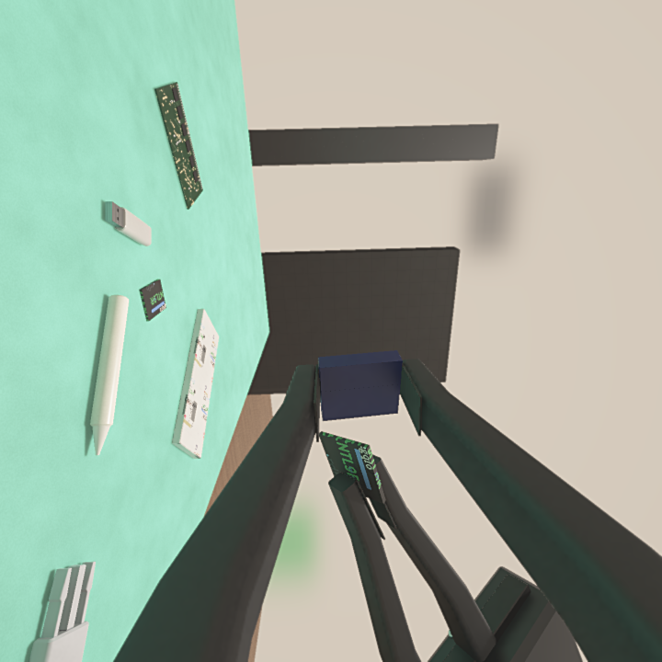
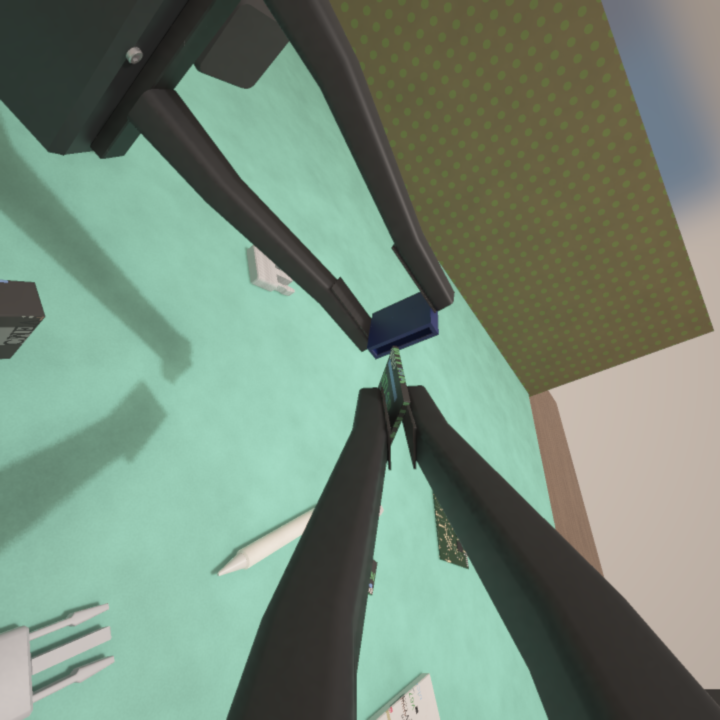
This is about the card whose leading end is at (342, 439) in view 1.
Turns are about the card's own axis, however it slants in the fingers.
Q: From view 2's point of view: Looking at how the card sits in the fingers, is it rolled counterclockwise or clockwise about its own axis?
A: clockwise
